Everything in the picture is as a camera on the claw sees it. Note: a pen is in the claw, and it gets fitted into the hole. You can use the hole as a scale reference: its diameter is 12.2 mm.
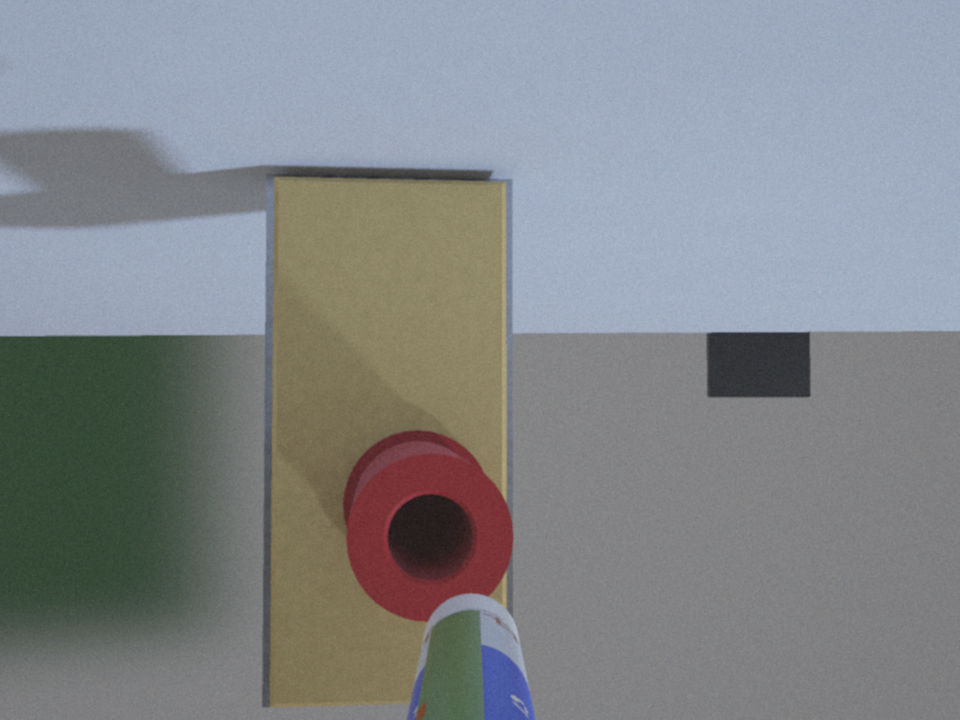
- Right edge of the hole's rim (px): [473, 536]

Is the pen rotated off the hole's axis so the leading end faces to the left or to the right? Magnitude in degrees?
Right, 5°
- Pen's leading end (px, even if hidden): [471, 639]
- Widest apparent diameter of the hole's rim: 87 px
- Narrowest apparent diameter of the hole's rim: 85 px
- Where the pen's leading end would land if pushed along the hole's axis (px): [447, 580]
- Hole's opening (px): [430, 537]
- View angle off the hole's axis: 8°

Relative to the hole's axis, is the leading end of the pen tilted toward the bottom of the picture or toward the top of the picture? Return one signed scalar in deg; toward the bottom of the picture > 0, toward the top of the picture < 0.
0
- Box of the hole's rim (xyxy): [387, 494, 472, 580]

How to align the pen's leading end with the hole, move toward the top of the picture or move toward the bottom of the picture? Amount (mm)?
Up, 6.0 mm

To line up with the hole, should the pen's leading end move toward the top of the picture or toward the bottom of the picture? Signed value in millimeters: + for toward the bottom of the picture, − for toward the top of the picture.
-6.0

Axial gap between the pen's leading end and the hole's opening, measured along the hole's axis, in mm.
Can't tell exactly when looking along the axis: probably 30 to 45 mm. A side view would help.
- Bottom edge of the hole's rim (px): [430, 580]
